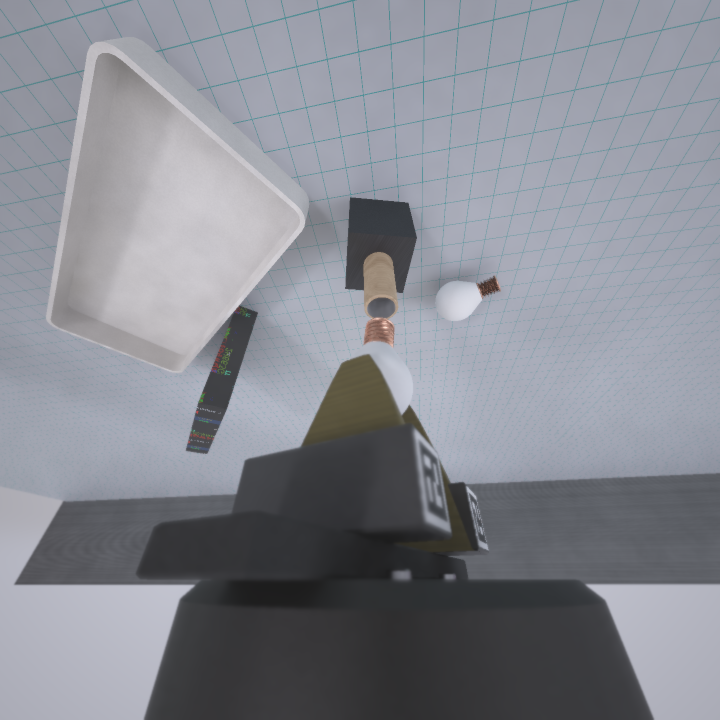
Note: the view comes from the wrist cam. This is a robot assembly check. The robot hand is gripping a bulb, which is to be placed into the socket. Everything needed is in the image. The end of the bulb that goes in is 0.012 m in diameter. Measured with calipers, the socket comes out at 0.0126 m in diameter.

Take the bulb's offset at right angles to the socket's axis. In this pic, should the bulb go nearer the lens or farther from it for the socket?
Farther
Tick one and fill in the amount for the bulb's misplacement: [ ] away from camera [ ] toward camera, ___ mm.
Toward camera, 2.1 mm
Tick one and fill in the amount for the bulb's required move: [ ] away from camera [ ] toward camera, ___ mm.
Away from camera, 2.1 mm
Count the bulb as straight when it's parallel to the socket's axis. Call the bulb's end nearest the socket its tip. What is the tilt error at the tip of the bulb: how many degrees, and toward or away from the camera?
6° toward the camera
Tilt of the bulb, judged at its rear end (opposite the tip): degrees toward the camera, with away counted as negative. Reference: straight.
-6°
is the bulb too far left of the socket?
yes
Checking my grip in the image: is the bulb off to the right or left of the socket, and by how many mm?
Left, 0.9 mm
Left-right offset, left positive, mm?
0.9 mm
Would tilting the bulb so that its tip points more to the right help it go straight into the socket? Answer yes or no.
no
